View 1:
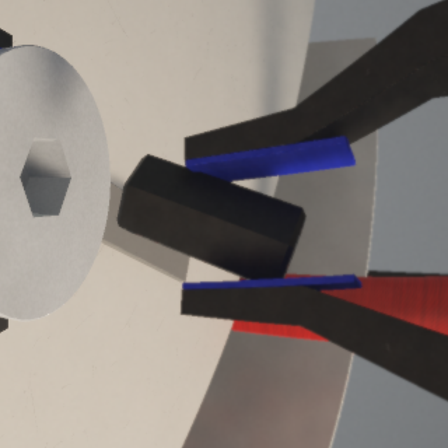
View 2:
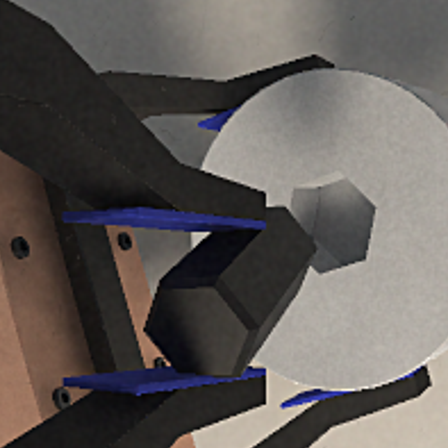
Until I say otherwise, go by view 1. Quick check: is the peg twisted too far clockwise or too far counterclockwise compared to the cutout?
clockwise
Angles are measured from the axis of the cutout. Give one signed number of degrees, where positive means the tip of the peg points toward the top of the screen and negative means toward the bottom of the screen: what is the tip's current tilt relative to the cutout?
18
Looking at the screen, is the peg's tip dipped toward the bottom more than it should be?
No
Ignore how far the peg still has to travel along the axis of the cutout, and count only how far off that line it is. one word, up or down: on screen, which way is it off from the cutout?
down
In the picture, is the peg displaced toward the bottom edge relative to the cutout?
Yes
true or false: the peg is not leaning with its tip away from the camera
true
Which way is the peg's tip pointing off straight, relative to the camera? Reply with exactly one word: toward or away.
toward
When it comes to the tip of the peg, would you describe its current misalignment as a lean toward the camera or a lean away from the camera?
Toward
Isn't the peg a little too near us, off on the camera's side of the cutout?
Yes
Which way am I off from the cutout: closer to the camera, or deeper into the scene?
Closer to the camera.
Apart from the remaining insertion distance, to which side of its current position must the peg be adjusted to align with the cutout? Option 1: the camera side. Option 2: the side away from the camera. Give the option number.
2
